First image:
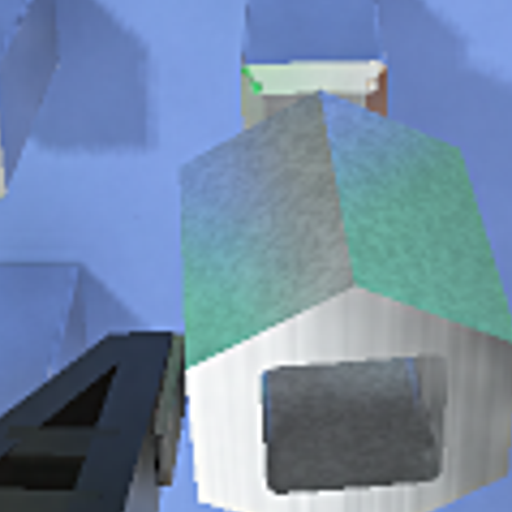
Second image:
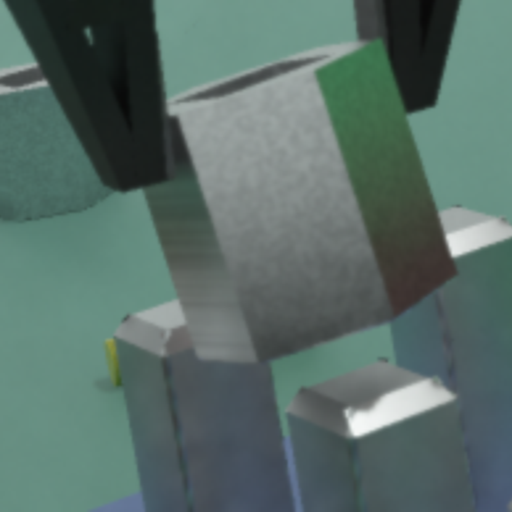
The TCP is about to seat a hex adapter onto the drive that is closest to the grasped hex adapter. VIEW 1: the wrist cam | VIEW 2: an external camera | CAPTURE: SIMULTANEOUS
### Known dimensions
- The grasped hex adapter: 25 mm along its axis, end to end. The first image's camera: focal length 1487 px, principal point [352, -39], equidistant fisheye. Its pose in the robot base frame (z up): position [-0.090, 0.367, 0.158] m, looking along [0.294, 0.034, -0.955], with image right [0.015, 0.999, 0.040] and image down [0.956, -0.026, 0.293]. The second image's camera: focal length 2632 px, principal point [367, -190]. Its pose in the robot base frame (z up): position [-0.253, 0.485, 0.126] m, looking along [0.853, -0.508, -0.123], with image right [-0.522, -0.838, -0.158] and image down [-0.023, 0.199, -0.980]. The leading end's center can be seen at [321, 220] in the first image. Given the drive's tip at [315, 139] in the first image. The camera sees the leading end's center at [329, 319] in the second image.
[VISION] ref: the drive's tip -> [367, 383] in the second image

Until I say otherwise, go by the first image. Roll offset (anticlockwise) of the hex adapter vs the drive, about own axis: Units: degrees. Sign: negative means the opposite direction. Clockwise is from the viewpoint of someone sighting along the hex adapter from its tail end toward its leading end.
0
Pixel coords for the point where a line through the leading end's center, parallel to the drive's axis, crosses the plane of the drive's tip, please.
[319, 191]
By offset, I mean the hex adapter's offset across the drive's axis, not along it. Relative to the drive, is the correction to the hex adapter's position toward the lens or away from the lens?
Toward the lens
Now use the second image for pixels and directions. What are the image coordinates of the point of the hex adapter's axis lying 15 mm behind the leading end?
[281, 174]
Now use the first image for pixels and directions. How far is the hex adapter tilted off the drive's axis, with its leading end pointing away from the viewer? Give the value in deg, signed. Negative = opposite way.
-10
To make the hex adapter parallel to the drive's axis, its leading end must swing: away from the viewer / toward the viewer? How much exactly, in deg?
10° away
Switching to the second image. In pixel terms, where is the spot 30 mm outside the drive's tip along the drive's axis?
[317, 83]
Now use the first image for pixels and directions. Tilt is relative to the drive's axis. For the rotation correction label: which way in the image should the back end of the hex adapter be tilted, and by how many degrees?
Left, 4°
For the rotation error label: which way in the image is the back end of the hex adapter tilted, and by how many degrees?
Right, 4°
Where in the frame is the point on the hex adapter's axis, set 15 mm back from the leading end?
[340, 338]
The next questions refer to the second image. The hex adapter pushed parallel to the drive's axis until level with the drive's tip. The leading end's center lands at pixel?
[338, 373]
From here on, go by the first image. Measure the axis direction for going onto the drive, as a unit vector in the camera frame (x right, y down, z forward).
[-0.04, -0.29, 0.96]
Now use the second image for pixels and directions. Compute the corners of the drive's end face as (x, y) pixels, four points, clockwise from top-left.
[293, 388], [384, 355], [442, 377], [349, 412]
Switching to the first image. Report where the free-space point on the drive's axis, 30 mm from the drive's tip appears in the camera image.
[322, 316]
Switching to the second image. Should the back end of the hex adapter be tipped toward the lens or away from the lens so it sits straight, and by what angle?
Toward the lens, 7°
